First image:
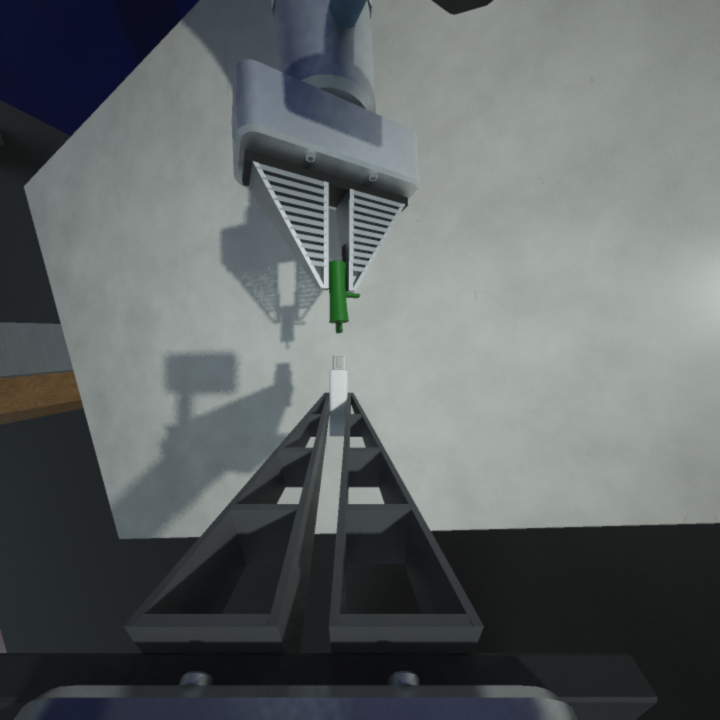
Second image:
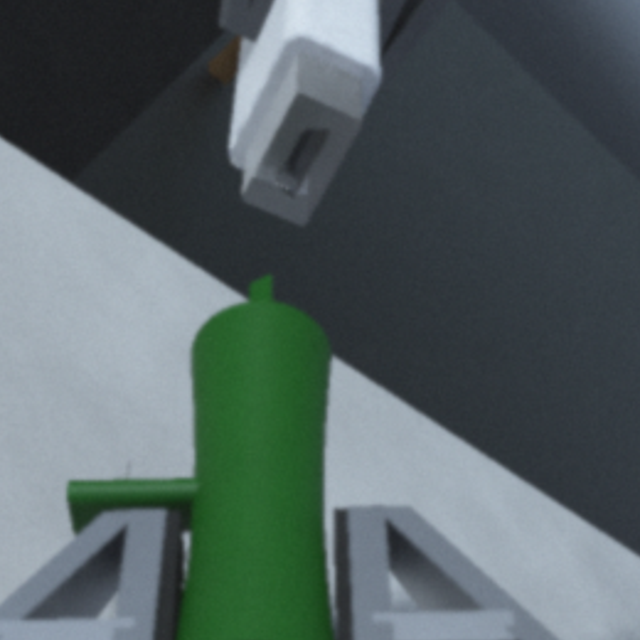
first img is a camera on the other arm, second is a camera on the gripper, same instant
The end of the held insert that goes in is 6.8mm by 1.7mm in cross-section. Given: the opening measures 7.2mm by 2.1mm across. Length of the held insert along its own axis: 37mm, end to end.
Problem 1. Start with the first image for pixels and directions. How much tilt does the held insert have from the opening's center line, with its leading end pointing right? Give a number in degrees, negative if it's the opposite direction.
3
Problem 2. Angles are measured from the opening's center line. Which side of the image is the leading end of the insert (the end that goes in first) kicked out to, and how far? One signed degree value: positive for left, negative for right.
-3°
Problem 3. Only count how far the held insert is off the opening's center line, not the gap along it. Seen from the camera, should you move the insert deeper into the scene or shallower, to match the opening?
Shallower
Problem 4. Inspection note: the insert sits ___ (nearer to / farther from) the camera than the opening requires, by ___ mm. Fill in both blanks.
Farther from, 6 mm
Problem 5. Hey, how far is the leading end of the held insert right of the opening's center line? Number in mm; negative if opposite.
0
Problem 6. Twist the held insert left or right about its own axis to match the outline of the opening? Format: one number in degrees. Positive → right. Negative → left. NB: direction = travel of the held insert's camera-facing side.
-27
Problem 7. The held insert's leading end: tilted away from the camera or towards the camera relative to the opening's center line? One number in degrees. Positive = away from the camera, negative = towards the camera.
-2
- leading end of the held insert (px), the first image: (339, 332)
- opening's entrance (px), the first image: (338, 356)
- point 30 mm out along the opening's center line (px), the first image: (338, 298)
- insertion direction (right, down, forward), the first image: [0.00, 1.00, 0.00]
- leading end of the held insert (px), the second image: (262, 308)
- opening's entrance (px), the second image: (300, 161)
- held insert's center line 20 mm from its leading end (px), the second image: (258, 493)
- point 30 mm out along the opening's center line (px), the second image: (288, 393)
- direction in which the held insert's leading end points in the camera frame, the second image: [-0.02, -0.72, 0.70]
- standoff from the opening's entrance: 13 mm
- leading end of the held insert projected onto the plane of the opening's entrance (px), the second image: (268, 219)
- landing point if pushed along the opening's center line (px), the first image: (339, 356)
